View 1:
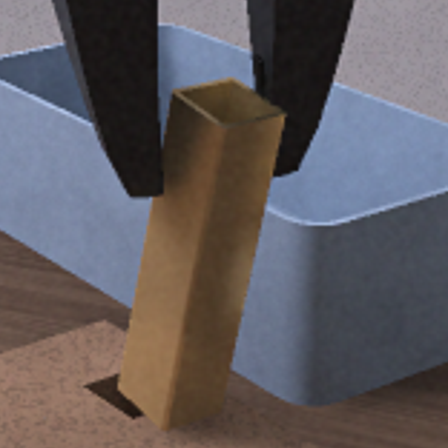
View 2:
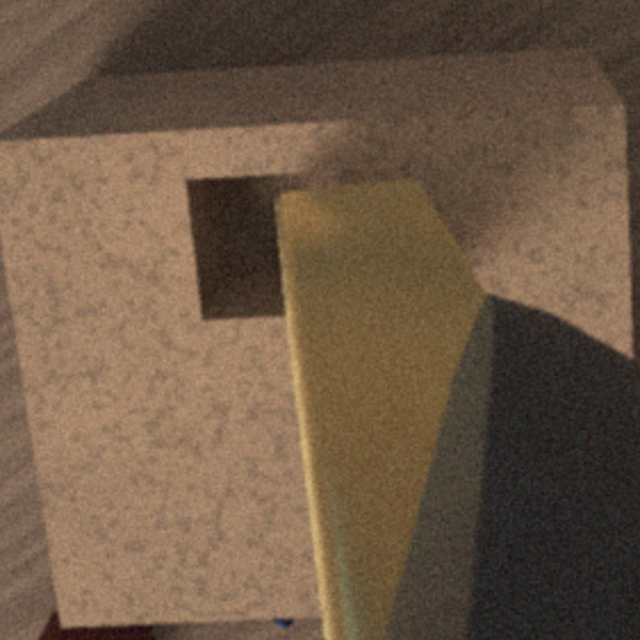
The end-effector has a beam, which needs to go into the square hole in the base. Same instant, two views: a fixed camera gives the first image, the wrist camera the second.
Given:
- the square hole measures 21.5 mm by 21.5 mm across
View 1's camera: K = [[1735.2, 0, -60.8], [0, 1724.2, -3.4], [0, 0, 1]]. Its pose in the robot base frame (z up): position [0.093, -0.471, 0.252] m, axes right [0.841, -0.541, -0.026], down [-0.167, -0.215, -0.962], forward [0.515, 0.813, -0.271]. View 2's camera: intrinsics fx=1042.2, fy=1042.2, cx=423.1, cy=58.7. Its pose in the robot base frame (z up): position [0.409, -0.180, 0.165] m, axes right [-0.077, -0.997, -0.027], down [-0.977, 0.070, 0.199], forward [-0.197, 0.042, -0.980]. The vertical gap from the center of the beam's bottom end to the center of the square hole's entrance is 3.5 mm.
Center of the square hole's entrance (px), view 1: [139, 390]
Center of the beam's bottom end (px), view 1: [169, 398]
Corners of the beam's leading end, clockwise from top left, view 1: [115, 386], [175, 366], [224, 410], [163, 432]
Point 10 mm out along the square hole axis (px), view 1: [140, 356]
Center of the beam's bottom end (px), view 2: [353, 254]
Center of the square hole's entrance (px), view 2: [268, 247]
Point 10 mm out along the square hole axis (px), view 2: [255, 275]
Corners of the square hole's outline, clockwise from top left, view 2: [185, 179], [336, 170], [349, 313], [201, 320]
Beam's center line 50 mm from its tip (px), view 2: [413, 440]
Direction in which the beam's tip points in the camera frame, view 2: [-0.18, -0.16, 0.97]
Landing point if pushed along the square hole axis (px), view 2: [355, 244]
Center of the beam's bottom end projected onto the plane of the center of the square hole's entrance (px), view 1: [169, 410]
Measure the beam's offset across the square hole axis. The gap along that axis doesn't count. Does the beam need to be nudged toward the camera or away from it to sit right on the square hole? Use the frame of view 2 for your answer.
Away from it
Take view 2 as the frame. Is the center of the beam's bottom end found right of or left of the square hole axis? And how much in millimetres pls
Right, 11.6 mm
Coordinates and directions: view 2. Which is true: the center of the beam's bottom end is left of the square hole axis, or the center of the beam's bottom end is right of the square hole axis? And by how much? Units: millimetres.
Right, 11.6 mm
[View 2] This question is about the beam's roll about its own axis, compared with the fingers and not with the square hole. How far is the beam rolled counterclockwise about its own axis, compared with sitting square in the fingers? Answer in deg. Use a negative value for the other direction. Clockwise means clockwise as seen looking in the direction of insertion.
22.0
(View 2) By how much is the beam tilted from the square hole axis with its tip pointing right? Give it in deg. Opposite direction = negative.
-10.4
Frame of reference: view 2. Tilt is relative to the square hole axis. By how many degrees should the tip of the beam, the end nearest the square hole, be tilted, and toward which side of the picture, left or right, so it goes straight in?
10.4° to the right
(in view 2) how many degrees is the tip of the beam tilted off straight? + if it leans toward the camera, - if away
-5.9°
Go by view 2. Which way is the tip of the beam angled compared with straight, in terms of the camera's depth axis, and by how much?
Away from the camera, 5.9°
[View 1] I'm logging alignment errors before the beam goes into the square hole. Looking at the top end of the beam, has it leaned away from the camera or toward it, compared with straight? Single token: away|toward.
toward
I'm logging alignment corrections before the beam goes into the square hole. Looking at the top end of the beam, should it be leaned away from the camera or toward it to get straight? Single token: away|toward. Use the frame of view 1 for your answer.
away
